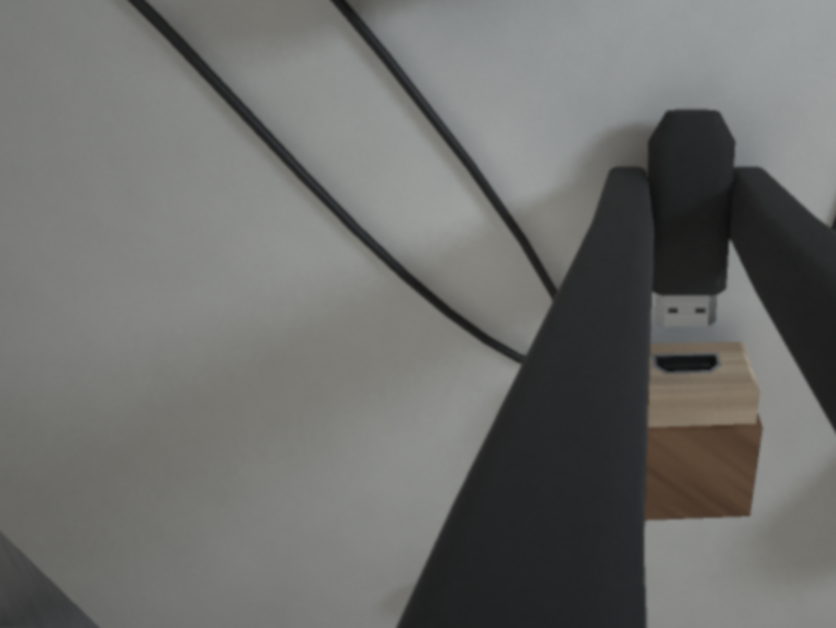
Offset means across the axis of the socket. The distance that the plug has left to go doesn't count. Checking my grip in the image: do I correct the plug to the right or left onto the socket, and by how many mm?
Right, 1 mm
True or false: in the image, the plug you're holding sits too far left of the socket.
True
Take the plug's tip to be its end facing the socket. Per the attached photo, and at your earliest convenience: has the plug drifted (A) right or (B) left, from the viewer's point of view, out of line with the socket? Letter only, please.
B
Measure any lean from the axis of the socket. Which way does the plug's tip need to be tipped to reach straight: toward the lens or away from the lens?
Away from the lens, by 6.7°.
